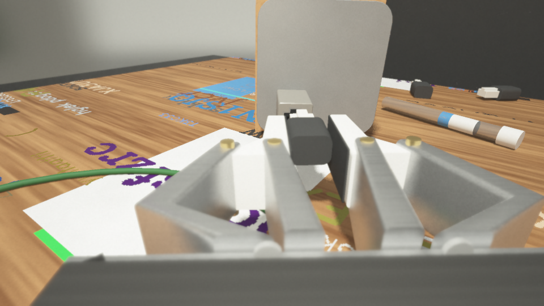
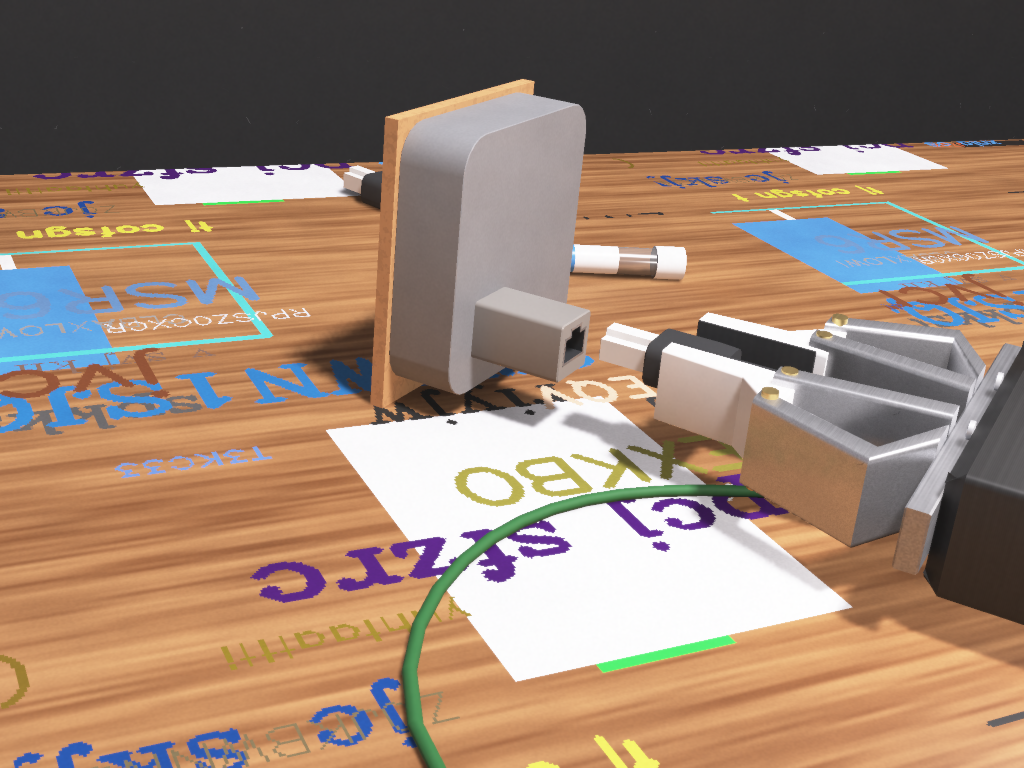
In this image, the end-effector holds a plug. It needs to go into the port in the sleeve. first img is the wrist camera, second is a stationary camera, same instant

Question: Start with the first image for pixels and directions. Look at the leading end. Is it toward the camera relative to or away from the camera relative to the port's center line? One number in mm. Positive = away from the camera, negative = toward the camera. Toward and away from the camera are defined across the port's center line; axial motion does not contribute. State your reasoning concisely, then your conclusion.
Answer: The first image: leading end at (300, 119), port at (294, 119)
The second image: leading end at (608, 342), port at (574, 346)
Let g be the gap along the axis, d the offset away from the first image's camera, and s the offset to the right in the first image
s ≈ 3.0 mm
In the first image it looks 1.0 mm out along the axis: 0.34 g + 0.94 d - 0.02 s = 1.0
In the second image it looks 9.1 mm out along the axis: 0.93 g + 0.26 d + 0.28 s = 9.1
Solving: g = 9.5 mm, d = -2.3 mm
So: -2.3

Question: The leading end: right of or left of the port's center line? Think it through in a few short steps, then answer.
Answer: Leading end at (300, 119), port at (294, 119)
Gap along the axis ≈ 9.6 mm
Pushed straight in, it lands at (299, 113)
Its miss has a component of 5.6 px right
Scale that way ≈ 1.86 px/mm
Offset = 5.6 / 1.86 = 3.0 mm
So: Right

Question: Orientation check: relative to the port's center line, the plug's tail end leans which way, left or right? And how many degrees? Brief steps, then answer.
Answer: Leading end at (300, 119)
30 mm back along its center line: (308, 143)
If it were straight, that would be at (308, 143)
The difference has a component of 0.1 px left
At about 2.39 px/mm, that's 0.1 / 2.39 = 0.0 mm
Its tail end leans asin(0.0 / 30) = 0° that way
So: 0°
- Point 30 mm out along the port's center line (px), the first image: (300, 141)
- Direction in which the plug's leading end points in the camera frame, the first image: [-0.01, -0.43, 0.90]
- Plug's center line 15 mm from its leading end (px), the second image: (655, 355)
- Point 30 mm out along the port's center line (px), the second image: (668, 373)
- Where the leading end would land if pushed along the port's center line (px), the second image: (578, 334)
